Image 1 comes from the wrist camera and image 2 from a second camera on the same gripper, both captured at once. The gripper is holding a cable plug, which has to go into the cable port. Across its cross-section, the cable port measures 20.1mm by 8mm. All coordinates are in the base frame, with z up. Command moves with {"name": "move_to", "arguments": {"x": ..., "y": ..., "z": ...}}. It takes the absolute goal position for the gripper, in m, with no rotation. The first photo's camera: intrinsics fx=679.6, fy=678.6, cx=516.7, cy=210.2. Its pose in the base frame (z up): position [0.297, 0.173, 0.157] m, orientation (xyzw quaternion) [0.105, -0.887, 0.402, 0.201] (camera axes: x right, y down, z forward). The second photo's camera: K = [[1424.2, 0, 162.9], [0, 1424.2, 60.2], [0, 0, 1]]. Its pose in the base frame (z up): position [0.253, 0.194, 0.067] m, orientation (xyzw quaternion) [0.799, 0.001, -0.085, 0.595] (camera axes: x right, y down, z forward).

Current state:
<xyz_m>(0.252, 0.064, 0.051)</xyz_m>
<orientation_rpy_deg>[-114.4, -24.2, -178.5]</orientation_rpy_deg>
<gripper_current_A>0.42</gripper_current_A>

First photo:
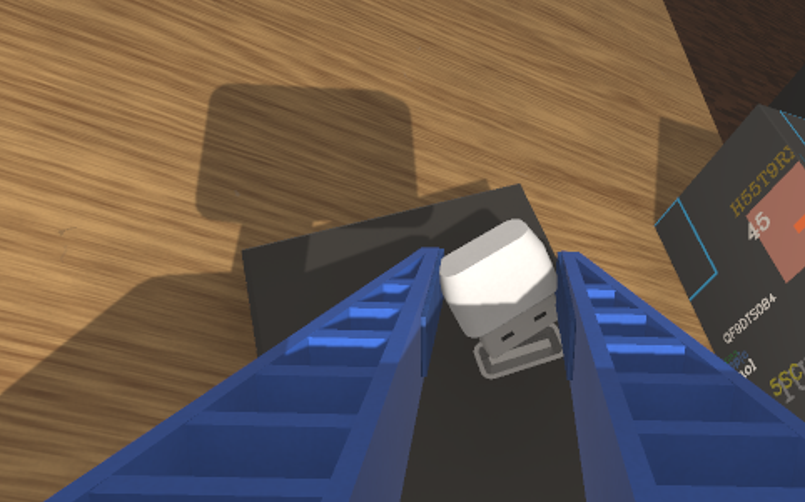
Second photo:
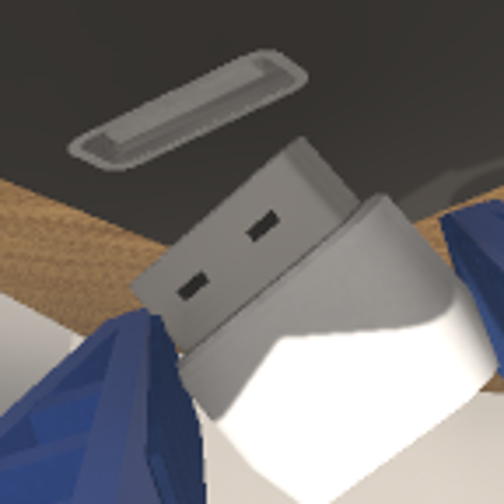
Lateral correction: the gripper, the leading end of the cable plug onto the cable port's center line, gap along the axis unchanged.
{"name": "move_to", "arguments": {"x": 0.252, "y": 0.064, "z": 0.051}}

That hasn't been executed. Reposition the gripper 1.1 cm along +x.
{"name": "move_to", "arguments": {"x": 0.263, "y": 0.064, "z": 0.051}}
